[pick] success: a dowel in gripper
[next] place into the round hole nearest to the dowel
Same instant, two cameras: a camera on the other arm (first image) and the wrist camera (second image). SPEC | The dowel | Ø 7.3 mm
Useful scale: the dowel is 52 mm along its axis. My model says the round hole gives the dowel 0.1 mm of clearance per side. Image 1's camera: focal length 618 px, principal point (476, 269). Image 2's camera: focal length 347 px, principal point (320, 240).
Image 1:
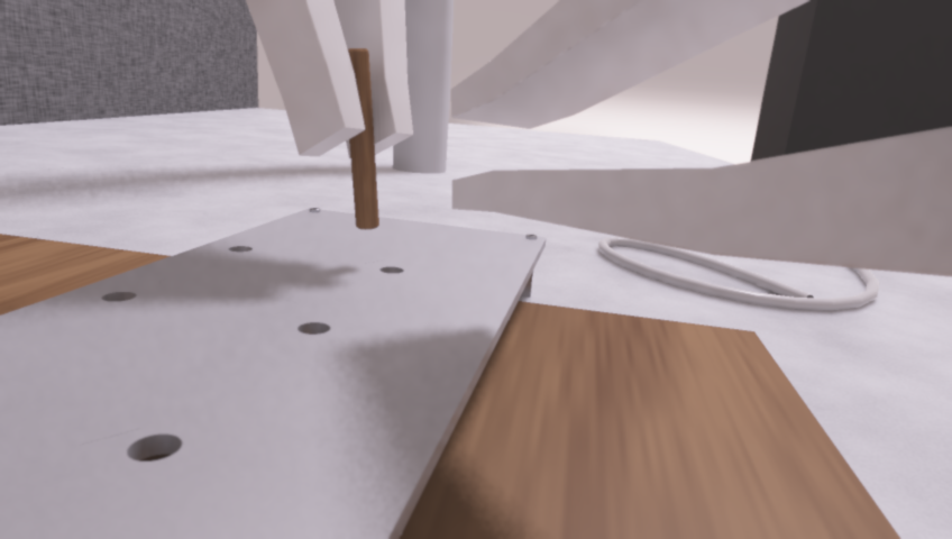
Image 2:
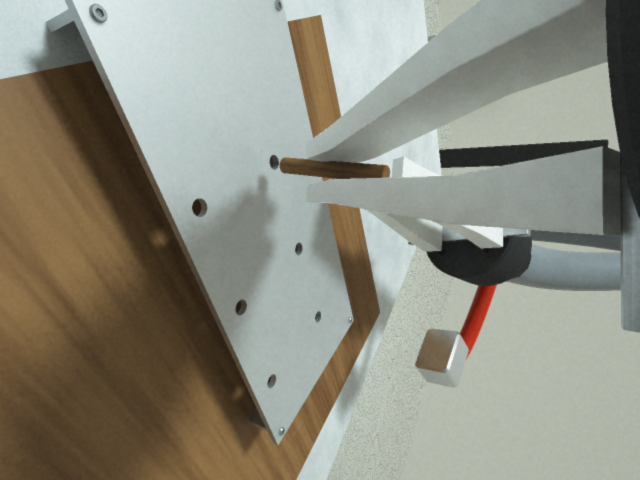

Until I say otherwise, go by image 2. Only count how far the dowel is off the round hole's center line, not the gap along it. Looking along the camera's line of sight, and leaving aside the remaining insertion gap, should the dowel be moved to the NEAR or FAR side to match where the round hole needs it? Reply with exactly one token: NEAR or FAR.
FAR

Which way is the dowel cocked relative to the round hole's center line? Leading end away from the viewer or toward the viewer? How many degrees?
away, 1.7°

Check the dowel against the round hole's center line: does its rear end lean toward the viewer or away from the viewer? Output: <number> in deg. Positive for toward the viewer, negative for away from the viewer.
1.7

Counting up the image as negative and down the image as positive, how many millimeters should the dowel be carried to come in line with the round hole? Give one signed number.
-1.6 mm

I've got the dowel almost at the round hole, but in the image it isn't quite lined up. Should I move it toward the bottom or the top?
top
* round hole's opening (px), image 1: (391, 270)
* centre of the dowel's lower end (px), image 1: (367, 227)
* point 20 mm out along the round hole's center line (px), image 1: (394, 206)
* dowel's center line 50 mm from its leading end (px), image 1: (356, 55)
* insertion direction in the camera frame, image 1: [-0.08, 0.96, 0.28]
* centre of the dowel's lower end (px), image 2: (283, 165)
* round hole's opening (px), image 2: (274, 162)
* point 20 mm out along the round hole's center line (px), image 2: (307, 160)
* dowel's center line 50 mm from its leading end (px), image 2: (383, 174)
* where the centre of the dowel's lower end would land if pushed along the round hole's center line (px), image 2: (263, 166)
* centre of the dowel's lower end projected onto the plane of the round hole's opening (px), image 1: (366, 265)
